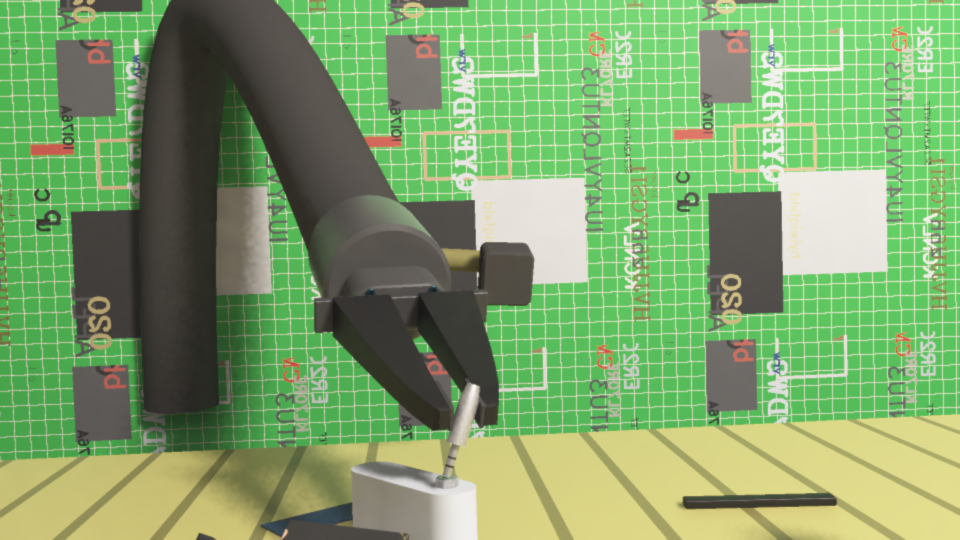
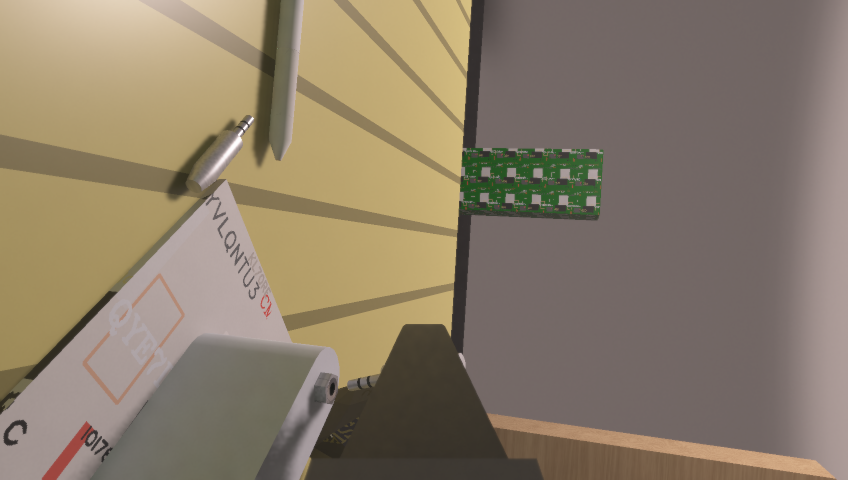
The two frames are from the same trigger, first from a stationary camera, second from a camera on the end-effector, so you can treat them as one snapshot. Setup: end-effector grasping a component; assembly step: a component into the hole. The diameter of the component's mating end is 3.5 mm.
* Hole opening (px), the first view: (446, 477)
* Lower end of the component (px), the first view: (446, 477)
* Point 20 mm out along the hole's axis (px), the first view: (445, 429)
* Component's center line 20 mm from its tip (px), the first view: (460, 429)
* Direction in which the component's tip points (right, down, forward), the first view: [-0.29, 0.95, -0.10]
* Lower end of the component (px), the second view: (349, 385)
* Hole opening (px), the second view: (332, 389)
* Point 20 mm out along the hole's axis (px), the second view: (393, 397)
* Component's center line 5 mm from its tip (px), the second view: (362, 383)
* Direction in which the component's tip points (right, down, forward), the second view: [-0.89, 0.27, 0.37]
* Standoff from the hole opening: 2.2 mm
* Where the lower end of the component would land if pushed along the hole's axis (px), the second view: (342, 385)
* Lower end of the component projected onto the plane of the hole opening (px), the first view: (446, 482)
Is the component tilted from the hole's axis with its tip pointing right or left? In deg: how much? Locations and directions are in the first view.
19° left
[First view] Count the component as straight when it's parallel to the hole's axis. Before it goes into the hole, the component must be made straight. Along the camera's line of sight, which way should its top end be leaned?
Toward the camera
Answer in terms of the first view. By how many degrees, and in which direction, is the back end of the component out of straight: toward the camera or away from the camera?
8°, away from the camera
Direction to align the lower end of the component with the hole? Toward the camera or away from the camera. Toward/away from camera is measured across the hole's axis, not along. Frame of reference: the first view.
Away
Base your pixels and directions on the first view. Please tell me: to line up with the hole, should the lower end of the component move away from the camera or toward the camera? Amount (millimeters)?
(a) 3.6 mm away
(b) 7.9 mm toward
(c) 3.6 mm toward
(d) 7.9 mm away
d
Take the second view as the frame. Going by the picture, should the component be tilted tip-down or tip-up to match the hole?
tip-up
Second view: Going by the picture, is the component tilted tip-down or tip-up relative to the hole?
tip-down
